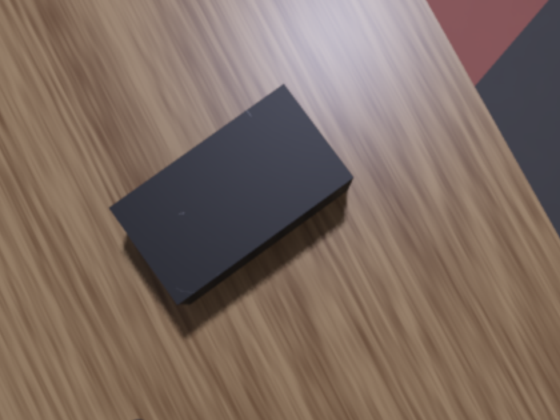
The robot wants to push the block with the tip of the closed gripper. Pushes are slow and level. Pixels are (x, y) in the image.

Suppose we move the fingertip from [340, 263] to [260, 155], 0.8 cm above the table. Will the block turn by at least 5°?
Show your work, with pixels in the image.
In the image, it goes mostly up.
The center of mass is at [235, 198].
The push's line passes right of the center of mass.
Pushing up, right of the center of mass, turns it counterclockwise.
Answer: Yes
